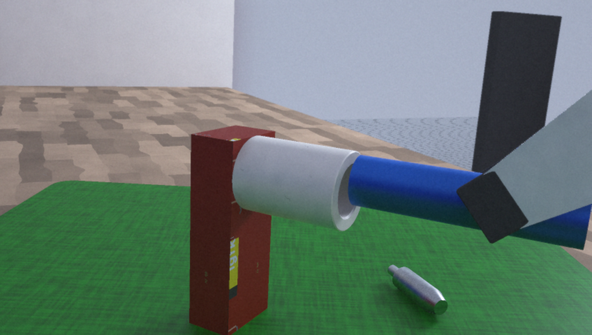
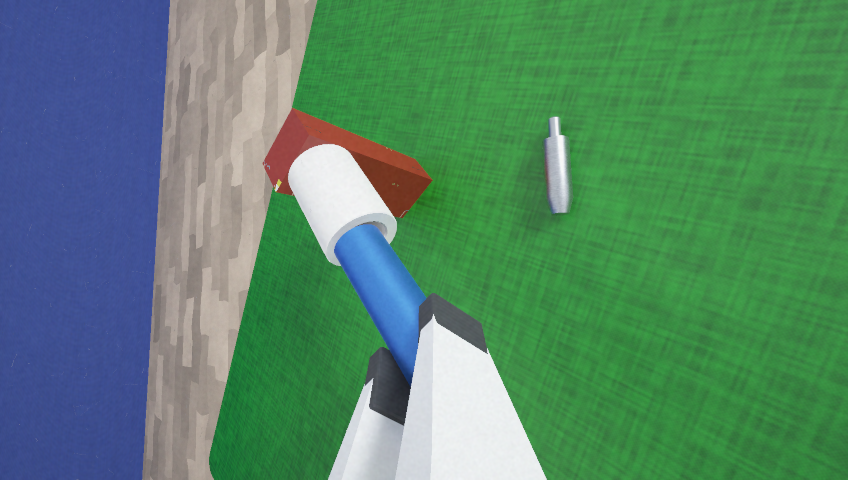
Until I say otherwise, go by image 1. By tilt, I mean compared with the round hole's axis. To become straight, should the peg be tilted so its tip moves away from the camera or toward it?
It should be tilted so its tip moves away from the camera.
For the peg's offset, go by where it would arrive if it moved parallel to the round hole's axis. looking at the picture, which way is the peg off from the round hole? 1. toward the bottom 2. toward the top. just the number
2
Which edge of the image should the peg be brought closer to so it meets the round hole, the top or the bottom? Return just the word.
bottom
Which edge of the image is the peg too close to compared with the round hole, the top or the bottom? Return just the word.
top
